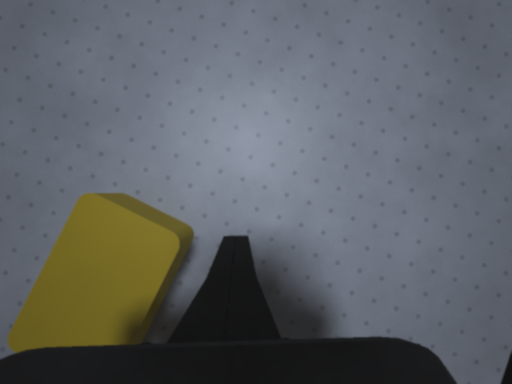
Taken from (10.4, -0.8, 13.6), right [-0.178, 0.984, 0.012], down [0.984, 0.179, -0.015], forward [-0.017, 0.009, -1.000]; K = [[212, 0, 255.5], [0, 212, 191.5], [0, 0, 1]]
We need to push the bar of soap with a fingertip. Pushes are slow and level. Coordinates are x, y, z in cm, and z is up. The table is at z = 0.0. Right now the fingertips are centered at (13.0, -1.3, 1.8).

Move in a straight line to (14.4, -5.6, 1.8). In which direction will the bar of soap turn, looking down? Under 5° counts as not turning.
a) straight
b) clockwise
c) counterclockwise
c
